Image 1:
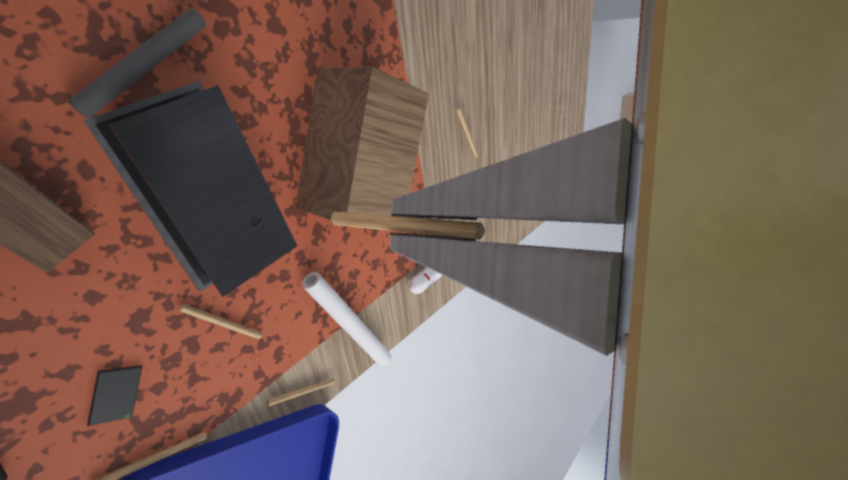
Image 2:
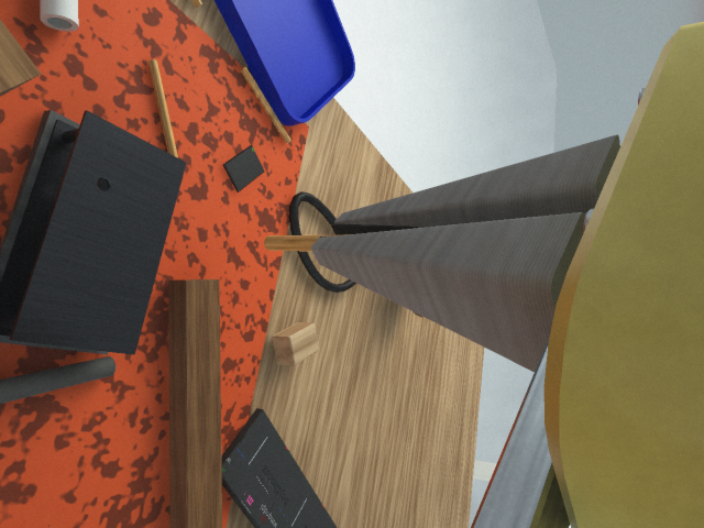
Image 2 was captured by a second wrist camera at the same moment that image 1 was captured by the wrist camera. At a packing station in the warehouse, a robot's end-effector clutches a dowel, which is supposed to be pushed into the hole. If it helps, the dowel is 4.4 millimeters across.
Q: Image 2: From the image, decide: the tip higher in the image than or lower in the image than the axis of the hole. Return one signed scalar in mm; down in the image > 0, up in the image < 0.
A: 23.1

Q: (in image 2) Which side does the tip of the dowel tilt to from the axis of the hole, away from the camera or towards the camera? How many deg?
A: 7° away

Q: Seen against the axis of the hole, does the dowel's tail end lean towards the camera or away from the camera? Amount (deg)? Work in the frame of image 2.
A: 7° towards

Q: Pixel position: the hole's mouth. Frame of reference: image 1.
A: (256, 221)

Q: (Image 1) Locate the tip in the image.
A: (335, 218)

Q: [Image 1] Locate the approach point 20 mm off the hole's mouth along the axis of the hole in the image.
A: (276, 228)

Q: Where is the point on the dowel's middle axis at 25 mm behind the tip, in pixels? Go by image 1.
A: (392, 223)

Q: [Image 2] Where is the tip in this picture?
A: (268, 243)

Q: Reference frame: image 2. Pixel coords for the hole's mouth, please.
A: (104, 184)

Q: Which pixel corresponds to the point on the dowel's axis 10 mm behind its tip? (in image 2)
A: (291, 243)

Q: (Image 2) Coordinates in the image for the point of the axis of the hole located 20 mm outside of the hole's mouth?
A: (132, 180)

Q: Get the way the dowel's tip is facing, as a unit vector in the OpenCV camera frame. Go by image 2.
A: [-0.76, -0.02, 0.65]

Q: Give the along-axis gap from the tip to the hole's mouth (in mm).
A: 88.9

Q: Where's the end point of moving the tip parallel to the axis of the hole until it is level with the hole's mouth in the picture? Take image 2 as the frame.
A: (107, 243)

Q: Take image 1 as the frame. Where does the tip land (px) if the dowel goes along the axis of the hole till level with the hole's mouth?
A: (220, 190)

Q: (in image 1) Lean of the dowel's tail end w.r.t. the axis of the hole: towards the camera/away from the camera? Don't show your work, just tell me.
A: away

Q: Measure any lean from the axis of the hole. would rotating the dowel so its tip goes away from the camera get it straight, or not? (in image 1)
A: yes
